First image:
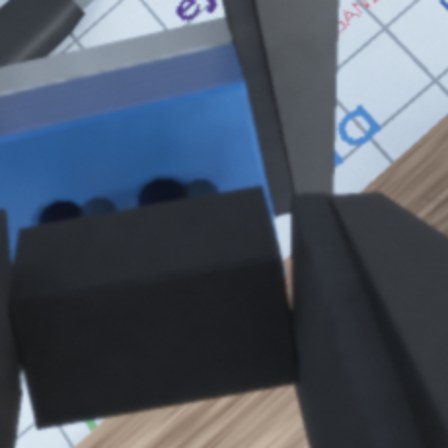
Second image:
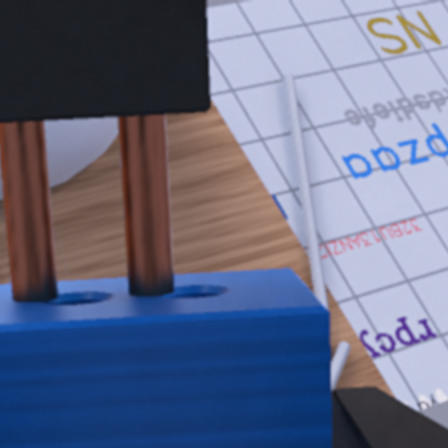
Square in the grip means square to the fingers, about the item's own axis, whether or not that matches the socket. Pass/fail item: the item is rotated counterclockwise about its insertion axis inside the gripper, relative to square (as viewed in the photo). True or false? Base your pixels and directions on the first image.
True
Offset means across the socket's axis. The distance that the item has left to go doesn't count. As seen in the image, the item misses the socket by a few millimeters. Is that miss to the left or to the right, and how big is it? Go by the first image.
To the right, 2.8 mm
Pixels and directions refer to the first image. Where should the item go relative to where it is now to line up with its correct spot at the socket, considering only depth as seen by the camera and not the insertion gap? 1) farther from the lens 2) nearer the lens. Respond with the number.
1
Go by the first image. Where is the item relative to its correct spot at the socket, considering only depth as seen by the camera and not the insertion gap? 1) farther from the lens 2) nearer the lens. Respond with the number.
2
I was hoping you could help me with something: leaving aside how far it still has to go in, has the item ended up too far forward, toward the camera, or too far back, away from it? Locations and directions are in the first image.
forward
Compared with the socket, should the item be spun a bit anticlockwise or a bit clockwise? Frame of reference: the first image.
anticlockwise
